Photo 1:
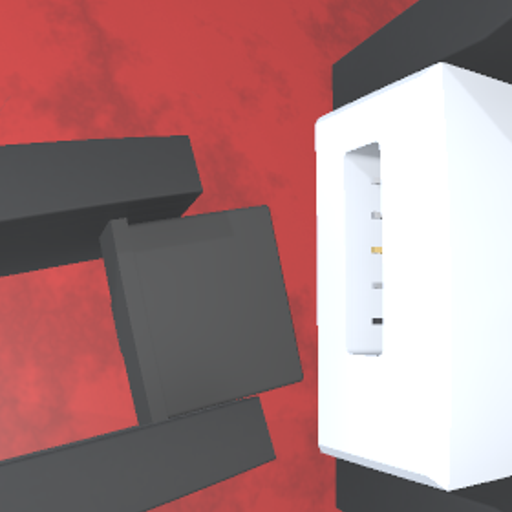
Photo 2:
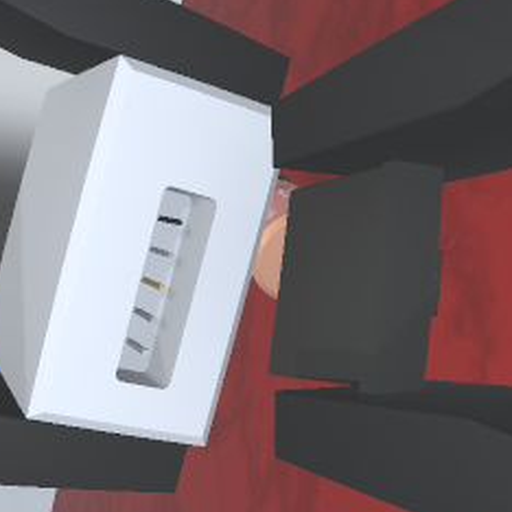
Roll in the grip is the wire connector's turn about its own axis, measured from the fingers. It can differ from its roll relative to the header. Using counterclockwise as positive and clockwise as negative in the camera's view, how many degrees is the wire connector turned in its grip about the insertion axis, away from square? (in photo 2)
-8.8°
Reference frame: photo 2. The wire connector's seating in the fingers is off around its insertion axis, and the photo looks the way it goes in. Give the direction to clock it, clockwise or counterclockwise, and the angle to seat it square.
counterclockwise, 8.8°
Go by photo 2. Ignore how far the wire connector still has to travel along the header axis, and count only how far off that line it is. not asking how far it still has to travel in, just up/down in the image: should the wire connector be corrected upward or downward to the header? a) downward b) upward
a
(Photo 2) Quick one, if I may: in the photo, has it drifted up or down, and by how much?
Up, 6.2 mm
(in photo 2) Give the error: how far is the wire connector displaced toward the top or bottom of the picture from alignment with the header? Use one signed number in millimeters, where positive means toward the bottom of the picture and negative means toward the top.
-6.2 mm
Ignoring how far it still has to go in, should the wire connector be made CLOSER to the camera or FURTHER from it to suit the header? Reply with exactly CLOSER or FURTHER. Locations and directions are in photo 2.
CLOSER
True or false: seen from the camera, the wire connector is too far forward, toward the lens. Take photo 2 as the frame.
False
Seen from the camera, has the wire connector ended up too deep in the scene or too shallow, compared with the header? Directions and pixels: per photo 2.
Too deep
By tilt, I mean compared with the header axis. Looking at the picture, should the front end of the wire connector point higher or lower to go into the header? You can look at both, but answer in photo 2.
higher
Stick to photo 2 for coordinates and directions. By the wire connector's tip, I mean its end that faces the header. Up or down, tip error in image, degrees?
Down 11.2°
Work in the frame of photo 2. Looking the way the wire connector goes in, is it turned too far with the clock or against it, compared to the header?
Against it
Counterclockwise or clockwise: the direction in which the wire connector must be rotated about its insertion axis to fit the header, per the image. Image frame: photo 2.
clockwise
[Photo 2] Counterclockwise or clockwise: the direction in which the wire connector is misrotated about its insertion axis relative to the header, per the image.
counterclockwise
